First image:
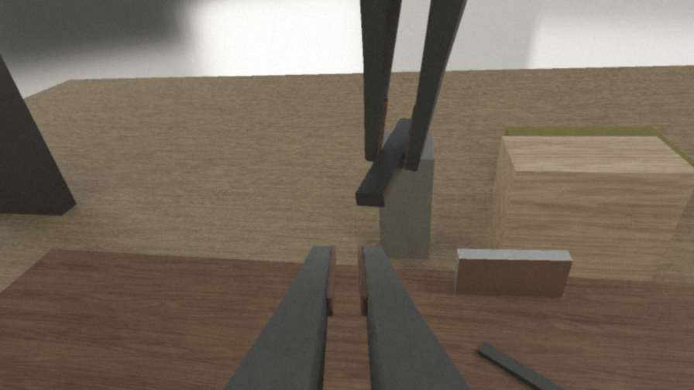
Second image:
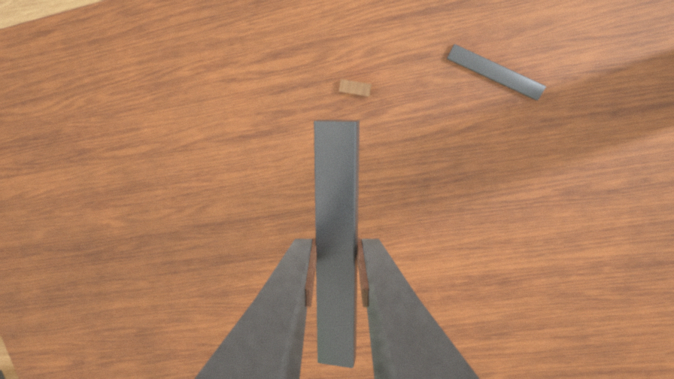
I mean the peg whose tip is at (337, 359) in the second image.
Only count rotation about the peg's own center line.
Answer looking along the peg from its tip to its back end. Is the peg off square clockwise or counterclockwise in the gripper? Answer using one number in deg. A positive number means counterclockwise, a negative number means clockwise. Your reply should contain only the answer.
+12.0

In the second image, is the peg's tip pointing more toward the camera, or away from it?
away
